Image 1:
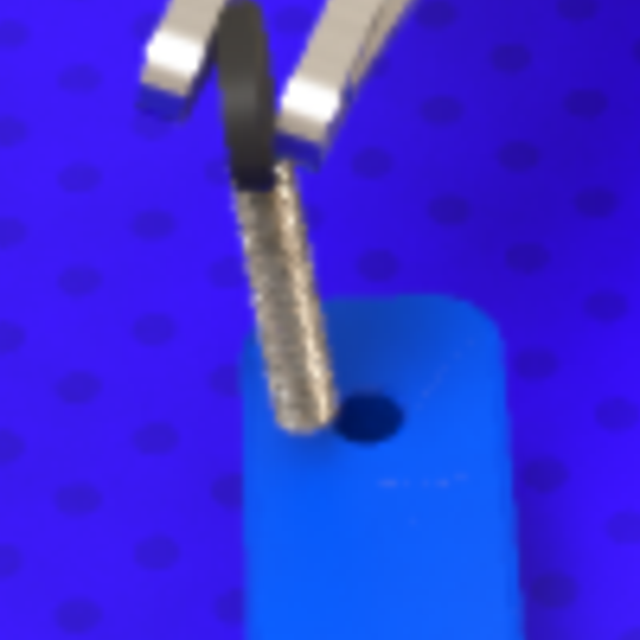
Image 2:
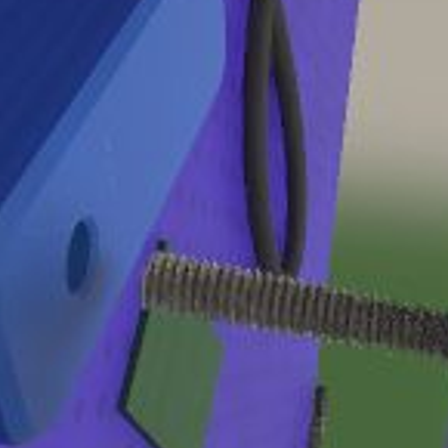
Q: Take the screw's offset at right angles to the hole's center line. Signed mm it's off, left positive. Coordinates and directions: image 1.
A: 6 mm

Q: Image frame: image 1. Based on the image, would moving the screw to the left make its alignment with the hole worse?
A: Yes

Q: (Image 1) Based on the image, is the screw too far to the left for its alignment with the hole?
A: Yes

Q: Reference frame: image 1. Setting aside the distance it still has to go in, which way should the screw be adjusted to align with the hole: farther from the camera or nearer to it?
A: Farther

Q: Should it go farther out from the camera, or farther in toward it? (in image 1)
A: Farther out from the camera, 4 mm.

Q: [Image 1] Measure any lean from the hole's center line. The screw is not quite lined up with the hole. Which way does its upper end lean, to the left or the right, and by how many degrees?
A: To the left, 6°

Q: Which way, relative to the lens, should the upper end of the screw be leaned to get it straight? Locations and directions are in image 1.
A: Toward the lens

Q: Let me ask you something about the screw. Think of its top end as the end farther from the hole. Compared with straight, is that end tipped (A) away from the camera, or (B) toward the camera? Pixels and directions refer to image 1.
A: A
